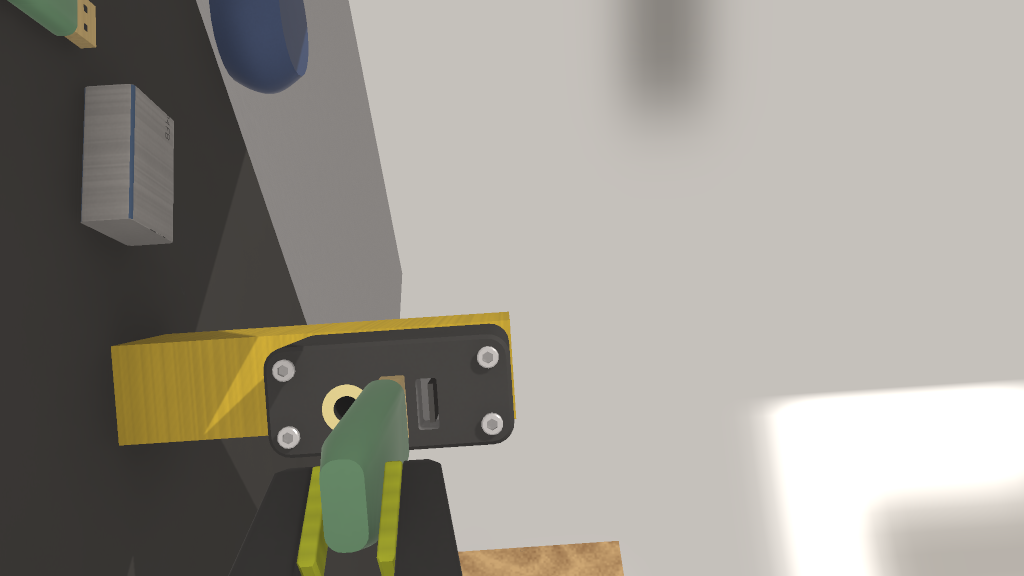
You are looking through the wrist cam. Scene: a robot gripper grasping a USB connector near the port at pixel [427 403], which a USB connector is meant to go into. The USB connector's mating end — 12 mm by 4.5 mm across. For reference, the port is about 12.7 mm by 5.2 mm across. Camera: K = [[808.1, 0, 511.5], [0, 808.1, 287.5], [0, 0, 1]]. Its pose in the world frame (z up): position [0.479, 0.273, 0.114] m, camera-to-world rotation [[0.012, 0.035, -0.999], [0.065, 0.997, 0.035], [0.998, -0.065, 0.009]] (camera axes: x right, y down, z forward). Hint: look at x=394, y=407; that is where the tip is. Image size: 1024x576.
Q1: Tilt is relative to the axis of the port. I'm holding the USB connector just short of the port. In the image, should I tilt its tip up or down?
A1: Down
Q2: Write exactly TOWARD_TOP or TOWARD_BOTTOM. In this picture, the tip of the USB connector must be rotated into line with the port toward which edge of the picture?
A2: TOWARD_BOTTOM
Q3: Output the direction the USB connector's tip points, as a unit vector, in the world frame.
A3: [-1.00, -0.05, -0.01]
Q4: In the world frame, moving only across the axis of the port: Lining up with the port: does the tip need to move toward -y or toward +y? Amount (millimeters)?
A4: 8.4 mm +y
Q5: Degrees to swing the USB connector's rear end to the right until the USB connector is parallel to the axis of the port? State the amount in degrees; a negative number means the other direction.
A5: -0.8
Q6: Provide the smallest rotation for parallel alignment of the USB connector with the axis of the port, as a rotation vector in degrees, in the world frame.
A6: [0, 1, -3]
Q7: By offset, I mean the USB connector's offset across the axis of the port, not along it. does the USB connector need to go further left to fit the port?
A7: no
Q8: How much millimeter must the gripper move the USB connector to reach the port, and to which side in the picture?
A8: 1.3 mm to the right
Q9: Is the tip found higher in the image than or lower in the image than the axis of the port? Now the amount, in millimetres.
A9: 8.3 mm higher
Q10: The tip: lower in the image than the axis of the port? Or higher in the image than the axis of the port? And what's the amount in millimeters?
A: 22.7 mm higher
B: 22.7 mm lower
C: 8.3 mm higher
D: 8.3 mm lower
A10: C
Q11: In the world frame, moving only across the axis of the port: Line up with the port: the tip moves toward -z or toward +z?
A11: +z
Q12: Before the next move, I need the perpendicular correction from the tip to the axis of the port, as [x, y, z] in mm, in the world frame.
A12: [0.0, 8.4, 0.8]
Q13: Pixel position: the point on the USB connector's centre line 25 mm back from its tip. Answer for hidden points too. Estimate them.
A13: x=375, y=445
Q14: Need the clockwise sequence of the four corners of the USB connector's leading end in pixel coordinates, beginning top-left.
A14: x=379, y=376, x=404, y=374, x=409, y=438, x=384, y=440
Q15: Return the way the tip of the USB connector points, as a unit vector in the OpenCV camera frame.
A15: [-0.03, -0.08, 1.00]
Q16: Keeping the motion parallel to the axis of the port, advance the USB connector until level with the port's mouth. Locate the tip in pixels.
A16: x=421, y=370
